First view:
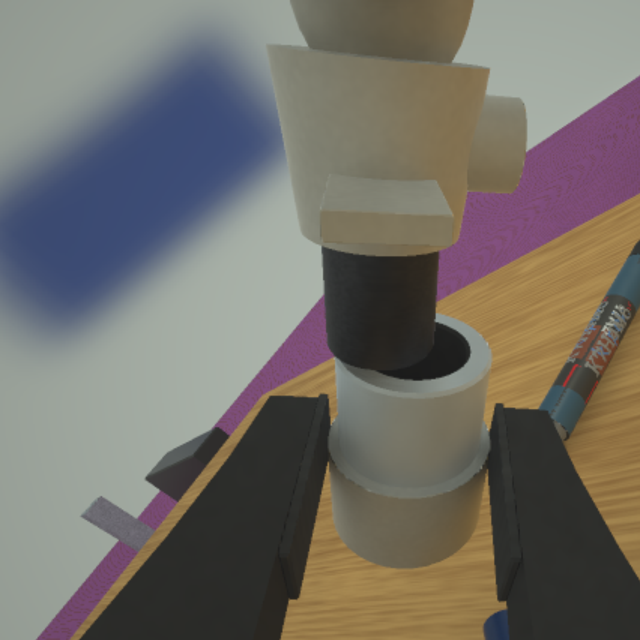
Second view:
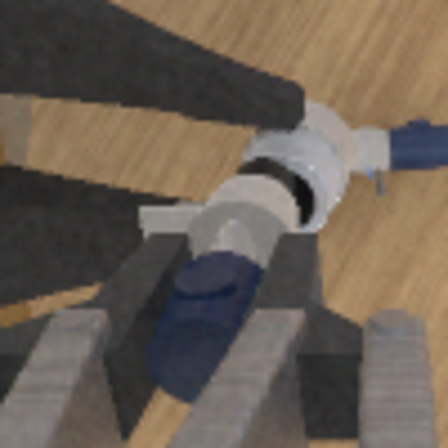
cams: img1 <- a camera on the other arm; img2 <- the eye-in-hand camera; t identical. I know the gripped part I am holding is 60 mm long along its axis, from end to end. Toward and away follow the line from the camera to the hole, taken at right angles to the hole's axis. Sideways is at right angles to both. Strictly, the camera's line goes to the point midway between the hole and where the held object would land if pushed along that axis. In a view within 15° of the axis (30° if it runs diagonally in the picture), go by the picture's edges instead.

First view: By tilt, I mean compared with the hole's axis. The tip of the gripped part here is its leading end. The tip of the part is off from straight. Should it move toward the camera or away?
away
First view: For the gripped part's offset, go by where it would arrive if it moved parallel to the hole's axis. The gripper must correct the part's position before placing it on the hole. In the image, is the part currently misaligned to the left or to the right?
To the left
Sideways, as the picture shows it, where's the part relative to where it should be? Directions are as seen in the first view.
Too far left
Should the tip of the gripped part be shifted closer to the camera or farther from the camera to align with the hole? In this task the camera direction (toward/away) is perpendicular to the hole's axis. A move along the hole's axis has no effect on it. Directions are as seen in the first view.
Farther
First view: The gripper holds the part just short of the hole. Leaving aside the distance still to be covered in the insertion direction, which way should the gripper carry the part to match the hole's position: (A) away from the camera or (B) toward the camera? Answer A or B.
A
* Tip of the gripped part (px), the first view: (381, 343)
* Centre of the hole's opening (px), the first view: (414, 346)
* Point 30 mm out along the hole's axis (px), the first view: (428, 57)
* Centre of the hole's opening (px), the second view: (281, 200)
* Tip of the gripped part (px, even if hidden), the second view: (265, 185)
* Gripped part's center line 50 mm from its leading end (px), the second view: (214, 323)
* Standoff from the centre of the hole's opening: 1.9 mm
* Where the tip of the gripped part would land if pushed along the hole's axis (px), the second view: (267, 181)
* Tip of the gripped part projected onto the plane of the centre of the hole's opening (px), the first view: (381, 357)
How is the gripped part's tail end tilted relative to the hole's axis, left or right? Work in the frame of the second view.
Right
